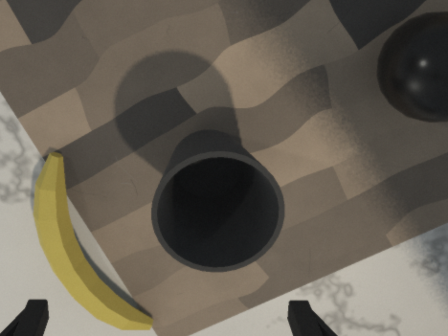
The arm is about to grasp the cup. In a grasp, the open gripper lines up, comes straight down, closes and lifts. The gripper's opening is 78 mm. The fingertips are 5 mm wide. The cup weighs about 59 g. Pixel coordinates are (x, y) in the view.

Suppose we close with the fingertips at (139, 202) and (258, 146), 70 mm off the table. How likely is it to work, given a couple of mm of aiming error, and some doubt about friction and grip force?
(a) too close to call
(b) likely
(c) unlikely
a
